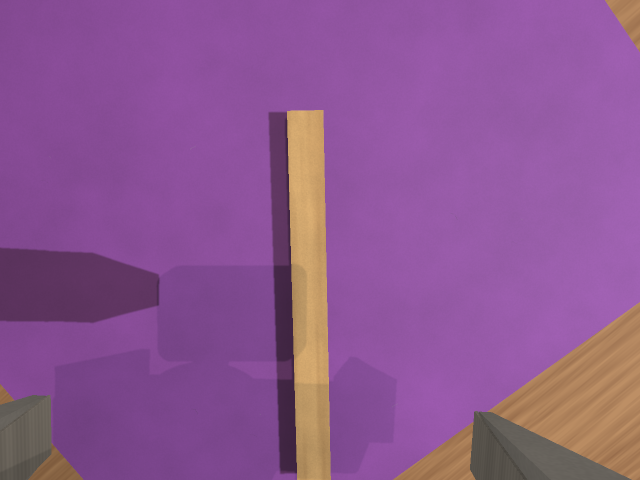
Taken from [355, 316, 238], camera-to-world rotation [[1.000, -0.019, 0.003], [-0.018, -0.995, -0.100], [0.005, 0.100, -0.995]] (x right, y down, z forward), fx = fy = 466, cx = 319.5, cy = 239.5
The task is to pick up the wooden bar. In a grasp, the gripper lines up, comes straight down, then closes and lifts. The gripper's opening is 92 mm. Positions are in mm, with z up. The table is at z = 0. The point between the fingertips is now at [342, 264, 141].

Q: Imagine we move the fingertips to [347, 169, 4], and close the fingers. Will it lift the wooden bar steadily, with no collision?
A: Yes

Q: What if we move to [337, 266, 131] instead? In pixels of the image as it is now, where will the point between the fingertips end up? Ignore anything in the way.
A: [248, 407]

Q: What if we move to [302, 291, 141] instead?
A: [70, 317]
